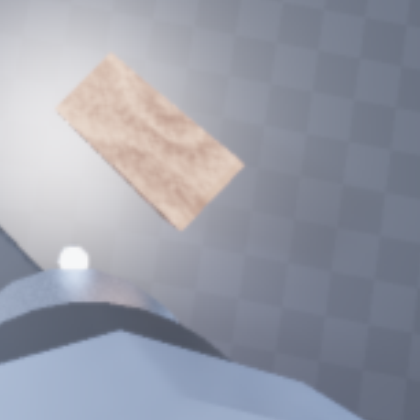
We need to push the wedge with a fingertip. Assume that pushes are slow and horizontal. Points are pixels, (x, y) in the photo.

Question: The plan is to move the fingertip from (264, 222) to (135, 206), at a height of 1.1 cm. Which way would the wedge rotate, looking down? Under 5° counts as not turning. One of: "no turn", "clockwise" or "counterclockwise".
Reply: clockwise
